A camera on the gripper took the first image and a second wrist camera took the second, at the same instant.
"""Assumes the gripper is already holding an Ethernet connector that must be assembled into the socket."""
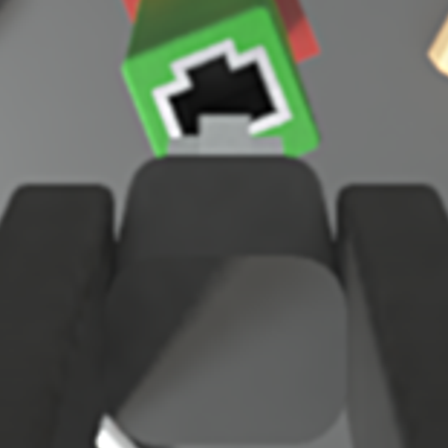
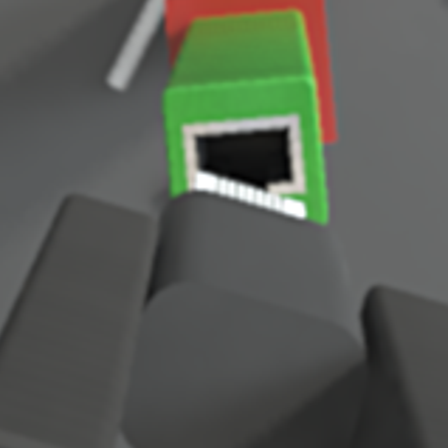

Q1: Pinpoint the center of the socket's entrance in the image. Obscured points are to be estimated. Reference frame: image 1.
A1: (222, 104)
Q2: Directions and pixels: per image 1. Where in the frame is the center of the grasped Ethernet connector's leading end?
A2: (225, 168)
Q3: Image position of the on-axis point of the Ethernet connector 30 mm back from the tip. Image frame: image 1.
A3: (225, 308)
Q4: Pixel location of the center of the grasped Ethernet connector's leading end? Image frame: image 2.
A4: (241, 217)
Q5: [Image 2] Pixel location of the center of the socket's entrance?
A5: (244, 158)
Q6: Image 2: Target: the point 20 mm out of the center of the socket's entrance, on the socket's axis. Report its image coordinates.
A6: (240, 213)
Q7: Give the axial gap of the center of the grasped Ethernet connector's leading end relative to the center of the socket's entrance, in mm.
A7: 21 mm
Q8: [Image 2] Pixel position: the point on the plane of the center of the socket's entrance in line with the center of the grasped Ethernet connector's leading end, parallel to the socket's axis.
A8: (245, 158)
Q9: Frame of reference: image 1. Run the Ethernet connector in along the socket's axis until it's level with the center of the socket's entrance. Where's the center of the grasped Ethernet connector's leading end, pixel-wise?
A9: (221, 104)
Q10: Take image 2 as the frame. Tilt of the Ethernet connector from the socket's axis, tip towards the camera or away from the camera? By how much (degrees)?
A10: 0 degrees
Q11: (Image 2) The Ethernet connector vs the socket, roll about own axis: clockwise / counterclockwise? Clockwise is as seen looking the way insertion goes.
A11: Clockwise
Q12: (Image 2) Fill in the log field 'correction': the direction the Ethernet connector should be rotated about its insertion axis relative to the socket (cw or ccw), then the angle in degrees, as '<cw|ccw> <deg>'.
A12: ccw 22
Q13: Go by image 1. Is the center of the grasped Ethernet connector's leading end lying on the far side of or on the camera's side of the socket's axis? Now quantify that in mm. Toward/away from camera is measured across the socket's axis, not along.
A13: 0 mm
